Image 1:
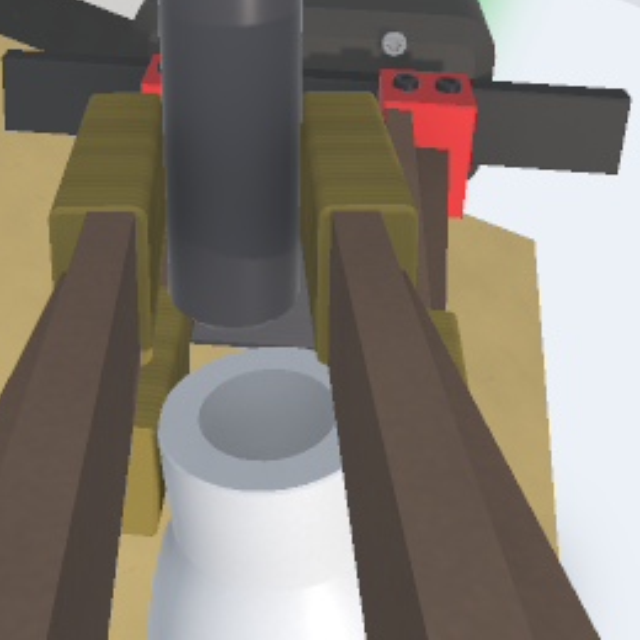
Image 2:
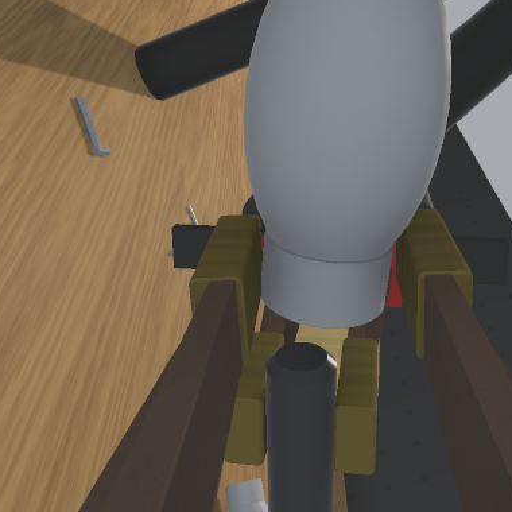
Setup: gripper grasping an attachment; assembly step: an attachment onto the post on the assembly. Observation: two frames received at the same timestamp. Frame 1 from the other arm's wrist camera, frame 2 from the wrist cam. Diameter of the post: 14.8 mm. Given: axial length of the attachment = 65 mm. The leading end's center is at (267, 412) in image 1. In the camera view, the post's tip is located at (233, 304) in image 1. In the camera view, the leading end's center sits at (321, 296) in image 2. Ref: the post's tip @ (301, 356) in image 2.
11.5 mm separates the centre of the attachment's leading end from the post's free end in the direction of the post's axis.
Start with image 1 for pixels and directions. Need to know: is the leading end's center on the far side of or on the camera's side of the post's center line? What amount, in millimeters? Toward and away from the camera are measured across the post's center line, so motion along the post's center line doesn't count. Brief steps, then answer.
Leading end at (267, 412), post at (233, 304)
Gap along the axis ≈ 11.5 mm
Pushed straight on, it lands at (267, 328)
Its miss has a component of 23.8 px towards the camera
Scale that way ≈ 5.11 px/mm
Offset = 23.8 / 5.11 = 4.7 mm
Answer: 4.7 mm to the camera's side
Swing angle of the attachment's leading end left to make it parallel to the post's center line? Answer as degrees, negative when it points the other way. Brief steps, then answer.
Leading end at (267, 412)
30 mm back along its center line: (290, 608)
If it were straight, that would be at (267, 607)
The difference has a component of 23.5 px right
At about 8.04 px/mm, that's 23.5 / 8.04 = 2.9 mm
Its tail end leans asin(2.9 / 30) = 6° that way, so its leading end points left
Answer: -6
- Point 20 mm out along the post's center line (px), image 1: (235, 443)
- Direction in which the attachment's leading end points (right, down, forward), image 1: [-0.12, -0.93, -0.36]
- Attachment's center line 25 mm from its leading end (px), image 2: (336, 181)
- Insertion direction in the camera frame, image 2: [-0.01, 0.95, 0.32]
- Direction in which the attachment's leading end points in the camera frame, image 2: [-0.10, 0.94, 0.32]
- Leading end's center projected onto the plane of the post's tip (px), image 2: (321, 344)
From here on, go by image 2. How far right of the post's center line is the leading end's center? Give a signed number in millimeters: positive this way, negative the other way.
+4.2
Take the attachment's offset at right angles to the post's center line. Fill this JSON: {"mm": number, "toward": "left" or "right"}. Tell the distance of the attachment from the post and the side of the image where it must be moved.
{"mm": 4.2, "toward": "left"}
